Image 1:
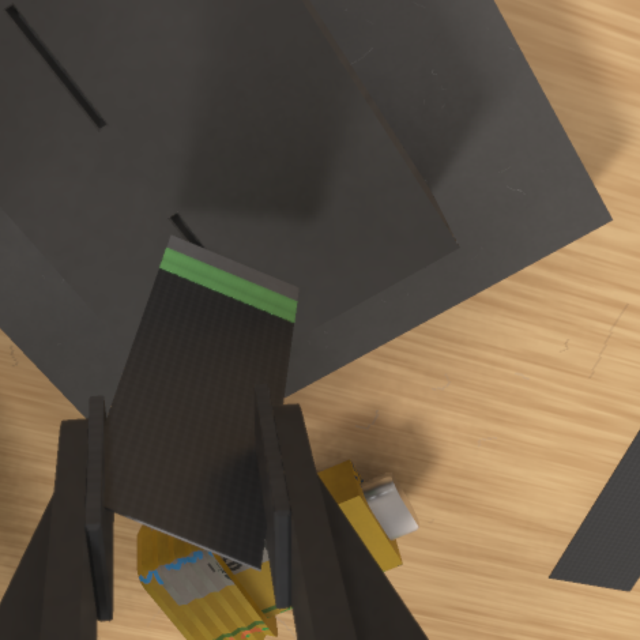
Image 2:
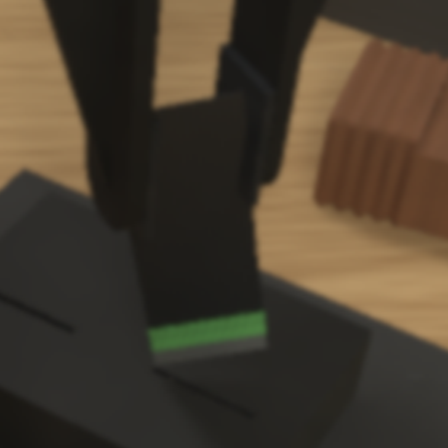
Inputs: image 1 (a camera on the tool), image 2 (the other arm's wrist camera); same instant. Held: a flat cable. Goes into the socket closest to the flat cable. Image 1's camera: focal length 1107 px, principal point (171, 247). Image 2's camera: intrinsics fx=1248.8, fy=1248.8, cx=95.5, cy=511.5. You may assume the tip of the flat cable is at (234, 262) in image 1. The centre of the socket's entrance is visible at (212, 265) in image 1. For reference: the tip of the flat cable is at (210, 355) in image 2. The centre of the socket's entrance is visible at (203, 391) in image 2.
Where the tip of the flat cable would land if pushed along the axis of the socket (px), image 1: (231, 245)
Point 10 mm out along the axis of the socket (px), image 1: (217, 299)
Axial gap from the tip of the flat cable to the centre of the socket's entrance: 5.3 mm
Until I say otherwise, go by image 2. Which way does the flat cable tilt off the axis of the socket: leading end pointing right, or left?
Right
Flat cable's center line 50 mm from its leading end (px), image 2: (181, 154)
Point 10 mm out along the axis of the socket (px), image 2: (208, 355)
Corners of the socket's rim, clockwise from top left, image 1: (170, 218), (177, 214), (253, 310), (246, 314)
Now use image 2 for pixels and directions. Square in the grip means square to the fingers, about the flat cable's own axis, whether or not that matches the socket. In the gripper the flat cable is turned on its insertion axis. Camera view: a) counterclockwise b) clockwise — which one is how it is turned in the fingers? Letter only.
b
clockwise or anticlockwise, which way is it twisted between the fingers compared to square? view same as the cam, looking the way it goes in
clockwise
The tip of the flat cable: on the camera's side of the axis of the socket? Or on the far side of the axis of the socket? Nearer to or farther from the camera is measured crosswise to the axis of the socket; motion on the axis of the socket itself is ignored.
Far side
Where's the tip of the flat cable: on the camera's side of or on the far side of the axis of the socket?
Far side
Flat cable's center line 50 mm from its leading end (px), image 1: (184, 474)
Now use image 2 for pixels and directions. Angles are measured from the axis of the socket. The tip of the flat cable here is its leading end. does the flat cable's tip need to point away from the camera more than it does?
no
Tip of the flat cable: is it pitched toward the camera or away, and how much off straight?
Away, 5.4°
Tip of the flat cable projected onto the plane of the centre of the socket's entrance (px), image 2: (208, 374)
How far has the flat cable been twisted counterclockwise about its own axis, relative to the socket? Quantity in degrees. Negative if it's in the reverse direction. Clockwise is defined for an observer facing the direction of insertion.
35.4
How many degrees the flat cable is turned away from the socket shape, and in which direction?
35.4° counterclockwise
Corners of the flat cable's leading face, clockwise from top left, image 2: (157, 362), (264, 345), (264, 347), (157, 364)
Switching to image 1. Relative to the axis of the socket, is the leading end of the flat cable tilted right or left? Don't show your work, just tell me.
Right
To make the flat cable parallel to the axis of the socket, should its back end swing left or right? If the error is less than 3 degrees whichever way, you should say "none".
Right
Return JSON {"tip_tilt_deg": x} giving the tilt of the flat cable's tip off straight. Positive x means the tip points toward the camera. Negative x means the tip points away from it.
{"tip_tilt_deg": -3.0}
